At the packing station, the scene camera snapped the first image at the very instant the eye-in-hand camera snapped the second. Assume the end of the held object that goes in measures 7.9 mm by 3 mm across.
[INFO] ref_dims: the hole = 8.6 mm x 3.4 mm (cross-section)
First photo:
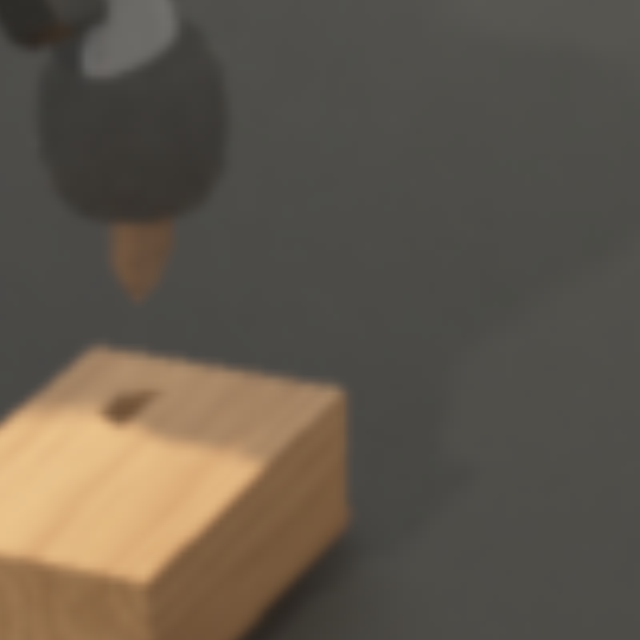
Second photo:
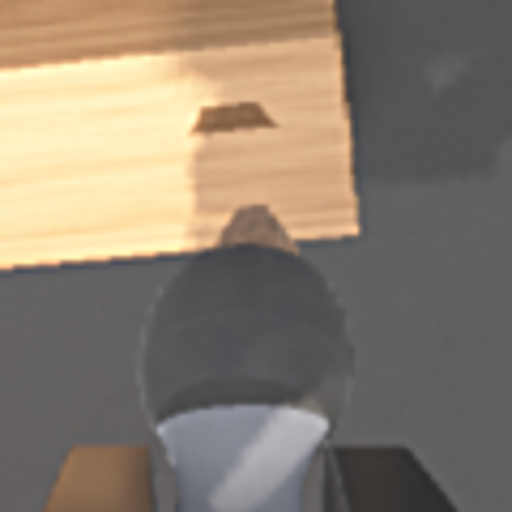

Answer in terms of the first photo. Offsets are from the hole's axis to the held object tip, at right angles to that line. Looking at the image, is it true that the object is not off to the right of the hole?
No
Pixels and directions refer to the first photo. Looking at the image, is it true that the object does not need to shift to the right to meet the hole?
Yes
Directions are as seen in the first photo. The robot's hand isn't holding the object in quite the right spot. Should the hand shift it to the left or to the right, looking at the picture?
It should shift it to the left.
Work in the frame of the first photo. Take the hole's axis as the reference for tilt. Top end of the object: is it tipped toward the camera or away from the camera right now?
toward
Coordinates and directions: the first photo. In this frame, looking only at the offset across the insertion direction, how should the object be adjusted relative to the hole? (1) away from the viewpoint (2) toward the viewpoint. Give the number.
2
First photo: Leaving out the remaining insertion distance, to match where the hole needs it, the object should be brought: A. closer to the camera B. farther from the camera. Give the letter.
A
